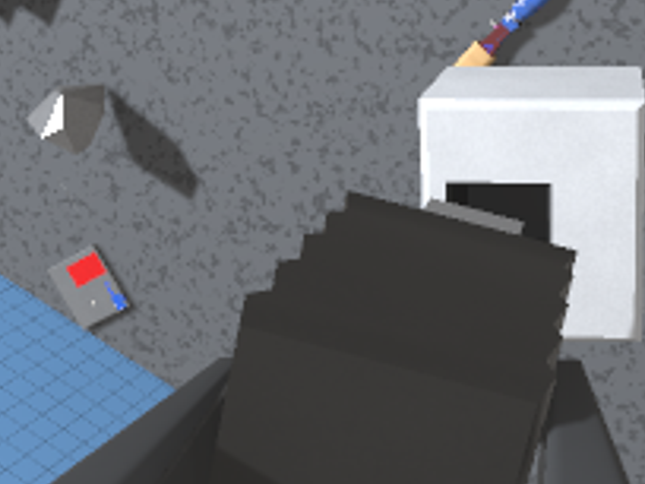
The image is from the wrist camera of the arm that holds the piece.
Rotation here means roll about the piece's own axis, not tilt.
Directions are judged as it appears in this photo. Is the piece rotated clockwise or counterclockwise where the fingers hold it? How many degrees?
Clockwise, 14 degrees
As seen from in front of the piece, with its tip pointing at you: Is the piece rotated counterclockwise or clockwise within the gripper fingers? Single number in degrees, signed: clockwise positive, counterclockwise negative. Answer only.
-14
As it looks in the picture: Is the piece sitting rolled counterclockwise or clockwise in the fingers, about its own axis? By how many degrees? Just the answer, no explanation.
Clockwise, 14 degrees
